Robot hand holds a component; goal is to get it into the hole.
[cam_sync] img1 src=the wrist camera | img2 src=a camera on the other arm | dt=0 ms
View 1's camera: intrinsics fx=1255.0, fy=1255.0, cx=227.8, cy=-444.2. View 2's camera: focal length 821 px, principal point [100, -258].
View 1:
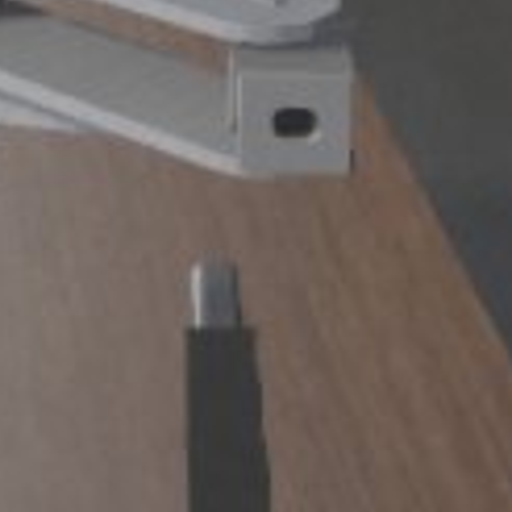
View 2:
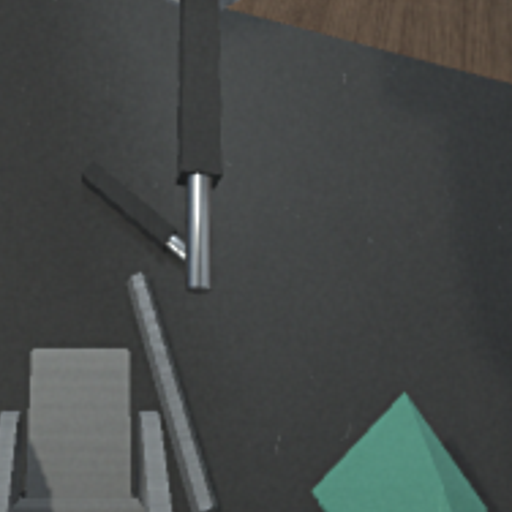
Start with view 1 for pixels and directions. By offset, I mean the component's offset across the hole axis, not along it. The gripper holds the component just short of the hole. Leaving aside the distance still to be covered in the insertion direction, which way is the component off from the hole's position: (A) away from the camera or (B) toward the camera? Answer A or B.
A
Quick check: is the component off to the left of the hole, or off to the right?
It's off to the left.
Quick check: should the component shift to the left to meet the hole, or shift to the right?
It should shift to the right.
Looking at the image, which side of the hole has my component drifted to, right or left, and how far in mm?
Left, 11 mm
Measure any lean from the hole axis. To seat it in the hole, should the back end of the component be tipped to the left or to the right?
left
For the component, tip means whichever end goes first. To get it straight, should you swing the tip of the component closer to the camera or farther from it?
farther
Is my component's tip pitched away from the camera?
No.
